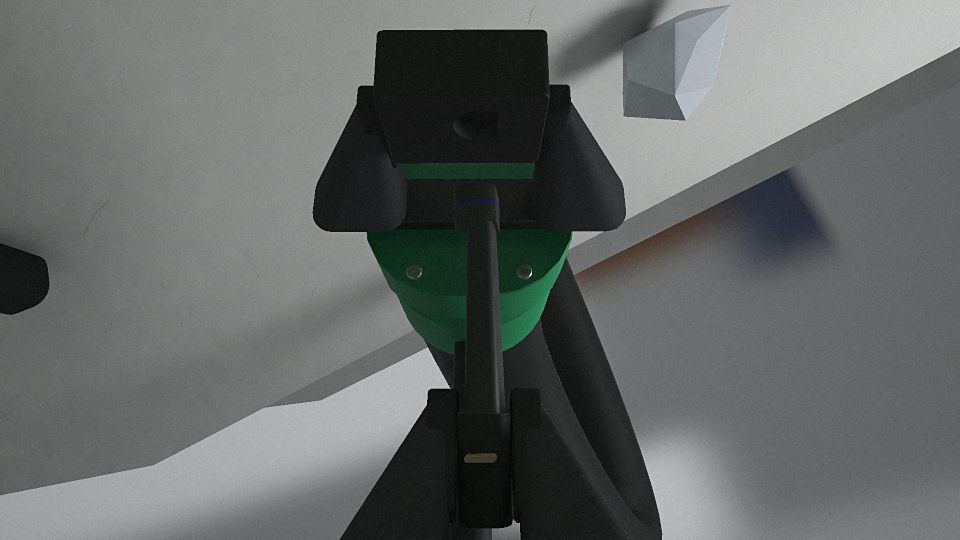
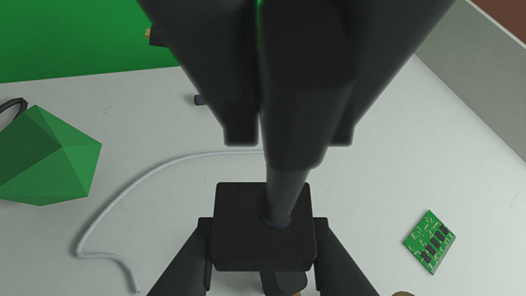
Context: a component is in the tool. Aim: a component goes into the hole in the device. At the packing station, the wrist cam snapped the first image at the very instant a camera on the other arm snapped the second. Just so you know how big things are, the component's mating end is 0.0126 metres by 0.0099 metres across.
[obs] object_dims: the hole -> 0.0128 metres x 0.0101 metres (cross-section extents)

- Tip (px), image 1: (481, 191)
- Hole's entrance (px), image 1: (481, 126)
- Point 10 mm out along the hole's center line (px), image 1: (481, 166)
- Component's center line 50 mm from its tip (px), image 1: (485, 414)
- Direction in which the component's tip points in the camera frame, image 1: [-0.02, -0.98, 0.18]
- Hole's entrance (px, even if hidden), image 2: (274, 210)
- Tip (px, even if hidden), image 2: (275, 210)
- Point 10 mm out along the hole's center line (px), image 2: (275, 197)
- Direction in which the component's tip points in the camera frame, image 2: [-0.02, 0.50, 0.87]
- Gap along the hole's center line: 13.1 mm
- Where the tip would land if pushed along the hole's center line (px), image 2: (274, 226)
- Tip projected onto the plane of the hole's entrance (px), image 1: (481, 140)
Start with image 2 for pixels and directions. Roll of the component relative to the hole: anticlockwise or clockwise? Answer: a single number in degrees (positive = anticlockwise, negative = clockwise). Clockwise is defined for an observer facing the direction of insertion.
6
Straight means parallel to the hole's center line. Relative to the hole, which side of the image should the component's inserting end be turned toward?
Right
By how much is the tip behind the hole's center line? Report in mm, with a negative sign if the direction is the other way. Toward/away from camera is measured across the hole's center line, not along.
-6.4
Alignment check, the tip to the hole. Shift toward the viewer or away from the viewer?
Away
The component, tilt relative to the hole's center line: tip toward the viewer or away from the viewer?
Away
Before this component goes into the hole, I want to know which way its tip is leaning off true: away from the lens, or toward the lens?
Away from the lens
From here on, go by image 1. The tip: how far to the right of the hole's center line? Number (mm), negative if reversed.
0.0
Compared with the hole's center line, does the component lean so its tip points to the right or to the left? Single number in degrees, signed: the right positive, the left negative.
-1
